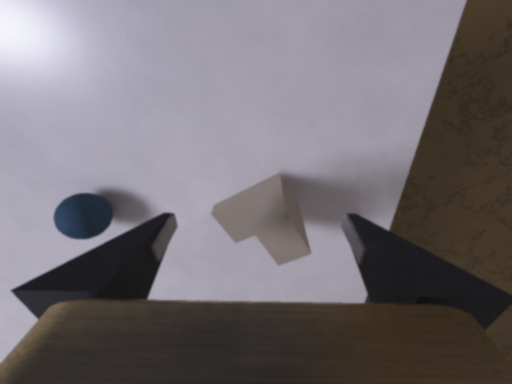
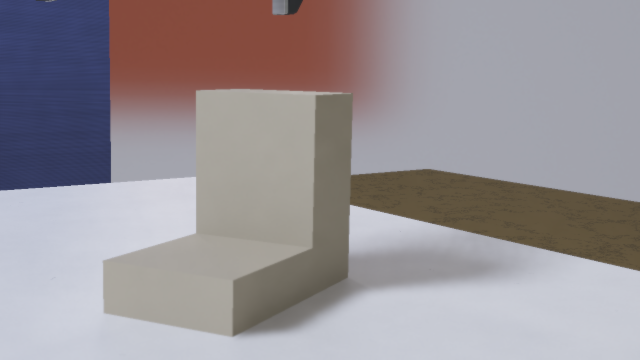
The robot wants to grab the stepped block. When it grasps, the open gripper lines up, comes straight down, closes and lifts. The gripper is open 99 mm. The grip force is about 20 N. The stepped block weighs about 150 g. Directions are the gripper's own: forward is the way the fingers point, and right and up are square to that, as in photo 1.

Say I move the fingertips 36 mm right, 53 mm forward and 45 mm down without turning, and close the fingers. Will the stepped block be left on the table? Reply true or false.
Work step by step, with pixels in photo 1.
Open fingertips: (244, 222) and (354, 223)
Their height above the table: 51 mm
Way in: clear.
The fingers overlap it by 21 mm from their tips.
Width at the pads: 34 mm
Once gripped, the pads press on it about 10° from head-on.
Weight: about 150 g
Center of mass: (267, 215), 13 mm horizontally from the middle of where it's gripped
The pads can hold that.
Answer: false

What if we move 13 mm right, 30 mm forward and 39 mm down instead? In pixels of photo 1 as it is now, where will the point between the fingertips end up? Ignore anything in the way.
(275, 234)

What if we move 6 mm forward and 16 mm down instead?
(258, 233)

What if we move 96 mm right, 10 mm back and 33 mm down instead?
(412, 272)

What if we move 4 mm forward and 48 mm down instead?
(259, 268)
